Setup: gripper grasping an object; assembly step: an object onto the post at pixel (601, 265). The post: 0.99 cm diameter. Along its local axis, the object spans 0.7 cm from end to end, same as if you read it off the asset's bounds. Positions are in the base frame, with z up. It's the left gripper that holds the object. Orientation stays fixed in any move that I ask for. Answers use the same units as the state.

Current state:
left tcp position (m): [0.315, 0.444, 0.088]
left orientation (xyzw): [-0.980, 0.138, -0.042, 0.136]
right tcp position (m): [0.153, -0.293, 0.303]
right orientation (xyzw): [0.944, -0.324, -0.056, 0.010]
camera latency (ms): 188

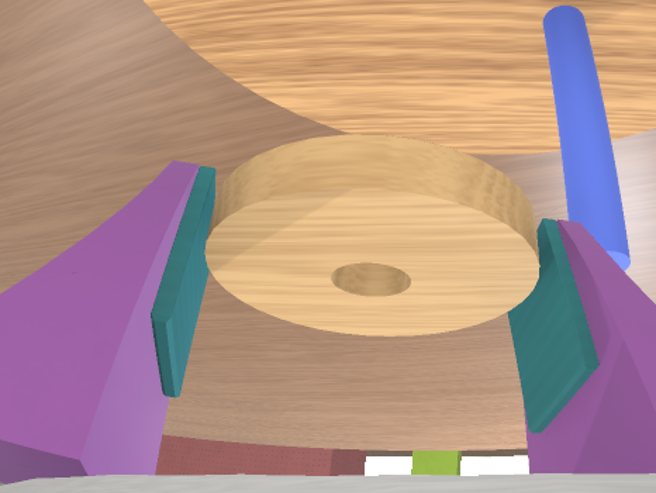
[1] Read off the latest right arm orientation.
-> [0.944, -0.324, -0.056, 0.010]
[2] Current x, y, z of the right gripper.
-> [0.153, -0.293, 0.303]
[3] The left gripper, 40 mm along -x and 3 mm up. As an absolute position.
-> [0.275, 0.444, 0.091]
